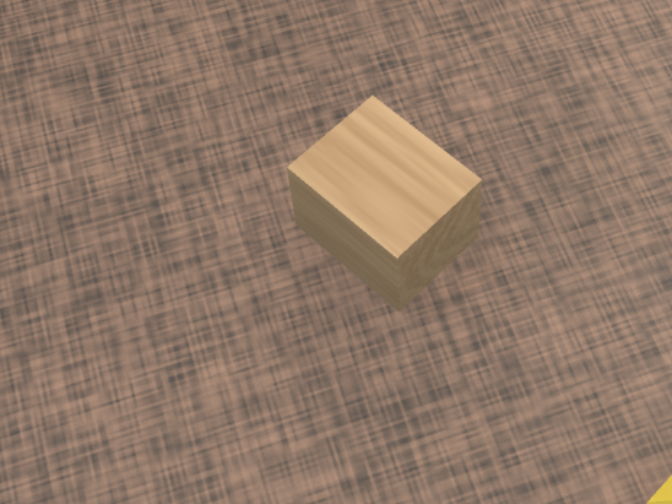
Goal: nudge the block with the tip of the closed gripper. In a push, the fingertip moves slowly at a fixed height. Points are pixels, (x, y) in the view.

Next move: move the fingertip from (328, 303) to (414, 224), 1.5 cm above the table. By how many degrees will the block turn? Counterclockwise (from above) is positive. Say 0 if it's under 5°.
41
